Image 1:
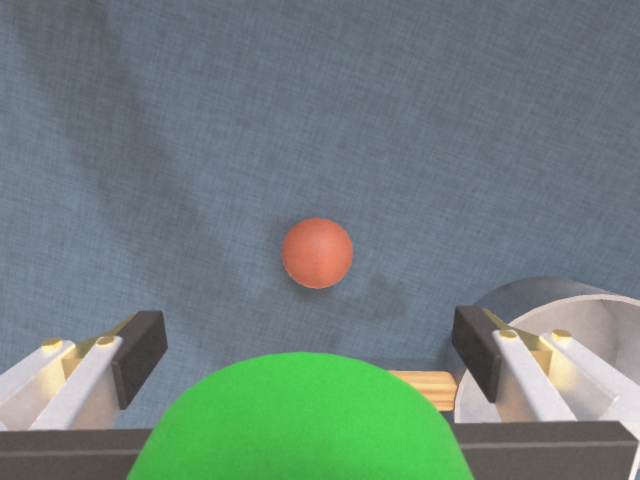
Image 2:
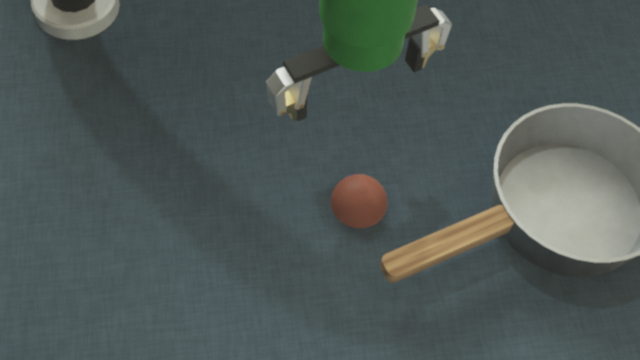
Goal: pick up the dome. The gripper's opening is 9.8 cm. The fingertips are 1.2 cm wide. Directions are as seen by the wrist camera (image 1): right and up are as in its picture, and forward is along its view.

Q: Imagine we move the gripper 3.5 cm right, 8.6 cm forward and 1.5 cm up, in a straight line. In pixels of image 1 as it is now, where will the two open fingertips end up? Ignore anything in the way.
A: (290, 266) and (460, 263)

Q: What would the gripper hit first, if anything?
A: Nothing
